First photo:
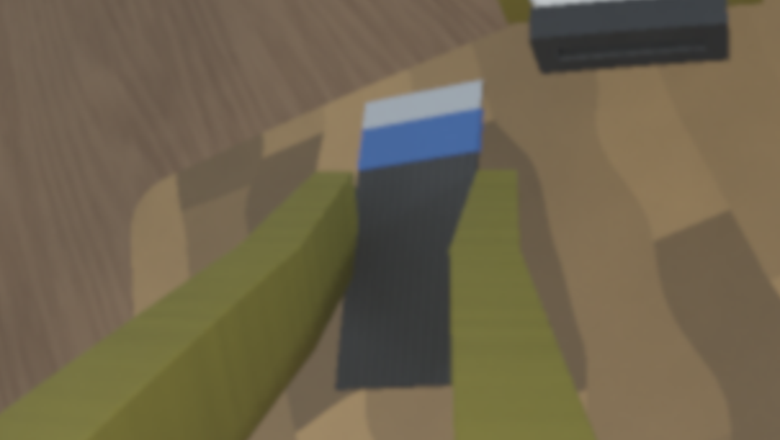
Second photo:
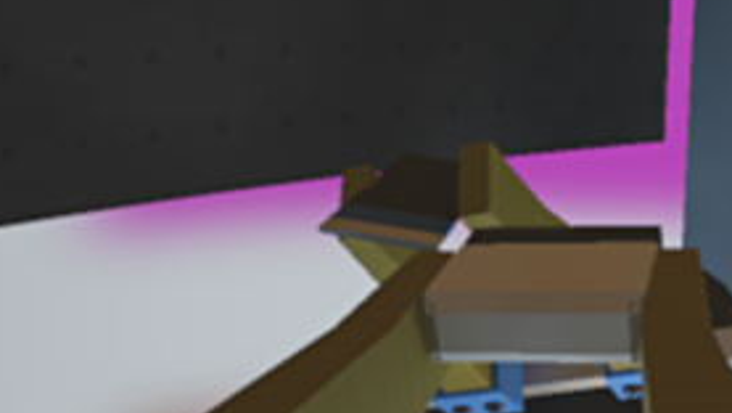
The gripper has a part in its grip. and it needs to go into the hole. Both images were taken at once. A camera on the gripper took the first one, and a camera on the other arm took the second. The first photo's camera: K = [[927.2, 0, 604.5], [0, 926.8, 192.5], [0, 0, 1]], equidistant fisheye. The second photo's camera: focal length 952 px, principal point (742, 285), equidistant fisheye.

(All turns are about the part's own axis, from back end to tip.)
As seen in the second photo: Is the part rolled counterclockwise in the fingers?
no

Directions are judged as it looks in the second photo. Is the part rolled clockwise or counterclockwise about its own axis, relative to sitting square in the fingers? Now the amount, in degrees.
clockwise, 19°
